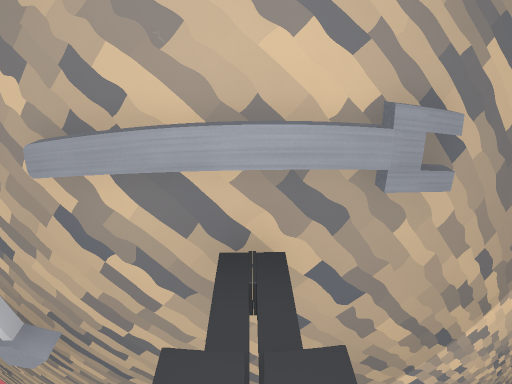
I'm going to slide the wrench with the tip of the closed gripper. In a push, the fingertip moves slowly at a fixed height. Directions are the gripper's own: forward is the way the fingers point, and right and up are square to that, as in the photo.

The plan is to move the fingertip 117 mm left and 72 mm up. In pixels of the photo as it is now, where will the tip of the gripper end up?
(7, 126)

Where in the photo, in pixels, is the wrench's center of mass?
(256, 144)

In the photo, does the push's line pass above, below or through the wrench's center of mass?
Below it

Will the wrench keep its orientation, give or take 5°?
No.
